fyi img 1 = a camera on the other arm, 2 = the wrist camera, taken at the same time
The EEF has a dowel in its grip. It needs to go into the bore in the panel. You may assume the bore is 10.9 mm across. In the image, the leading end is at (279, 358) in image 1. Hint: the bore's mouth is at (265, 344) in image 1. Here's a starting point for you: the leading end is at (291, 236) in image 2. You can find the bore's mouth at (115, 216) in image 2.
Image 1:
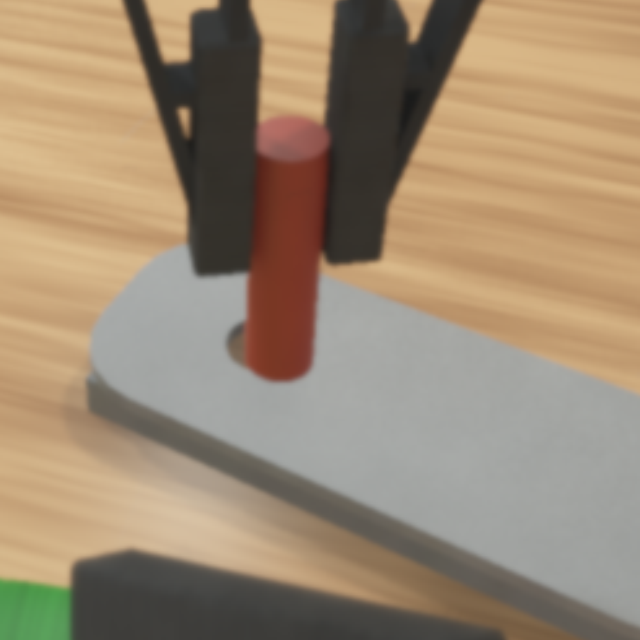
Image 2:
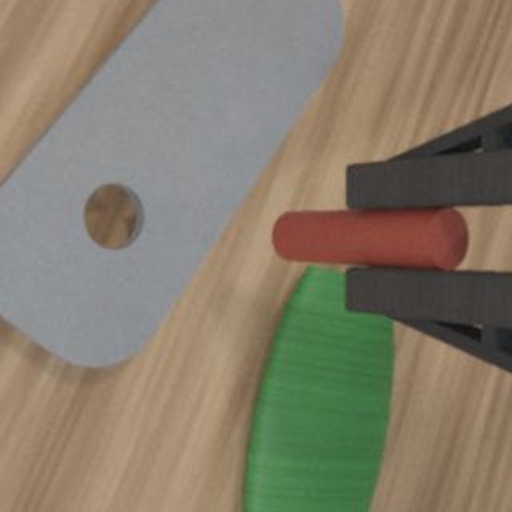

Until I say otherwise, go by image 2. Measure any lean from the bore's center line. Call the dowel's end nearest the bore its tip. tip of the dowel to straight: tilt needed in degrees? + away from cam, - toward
-2°

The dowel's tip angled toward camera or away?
away

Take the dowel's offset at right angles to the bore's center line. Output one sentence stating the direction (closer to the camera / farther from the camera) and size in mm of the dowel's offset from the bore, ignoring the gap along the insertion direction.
The dowel is 21.2 mm farther from the camera.

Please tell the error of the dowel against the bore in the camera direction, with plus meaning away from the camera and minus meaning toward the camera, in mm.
+21.2 mm

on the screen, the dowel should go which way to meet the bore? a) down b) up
b

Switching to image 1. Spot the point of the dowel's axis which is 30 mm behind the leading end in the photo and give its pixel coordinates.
(289, 158)

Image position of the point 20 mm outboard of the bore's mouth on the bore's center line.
(269, 237)

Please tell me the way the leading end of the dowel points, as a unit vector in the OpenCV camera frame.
[0.07, 0.77, 0.63]

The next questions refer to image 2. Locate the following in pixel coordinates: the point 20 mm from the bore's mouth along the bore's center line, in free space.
(183, 216)

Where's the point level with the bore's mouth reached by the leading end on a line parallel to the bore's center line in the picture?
(220, 234)

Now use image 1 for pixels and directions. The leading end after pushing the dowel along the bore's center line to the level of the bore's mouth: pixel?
(273, 463)

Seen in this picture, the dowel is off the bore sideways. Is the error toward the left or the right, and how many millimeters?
Toward the right, 1.9 mm
